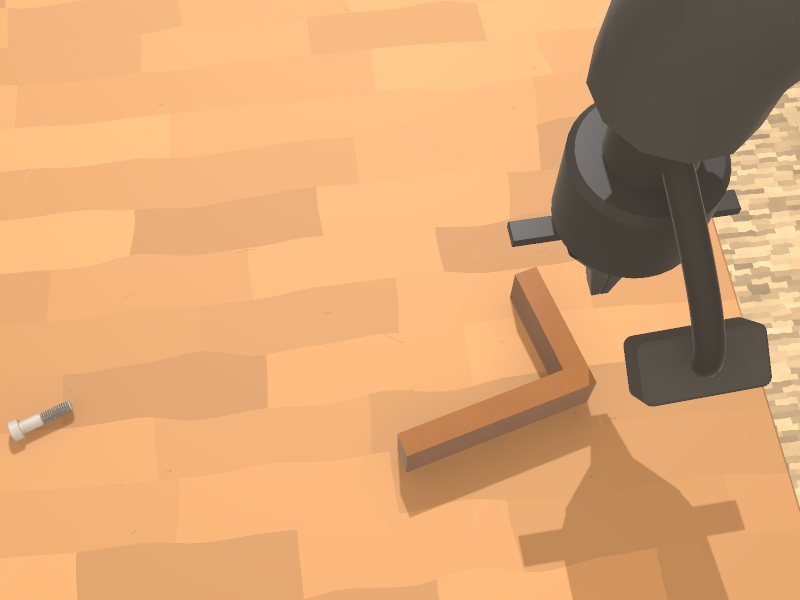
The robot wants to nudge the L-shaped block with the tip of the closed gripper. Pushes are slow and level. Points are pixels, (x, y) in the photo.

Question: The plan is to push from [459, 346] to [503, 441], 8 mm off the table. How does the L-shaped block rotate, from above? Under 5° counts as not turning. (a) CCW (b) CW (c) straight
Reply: a
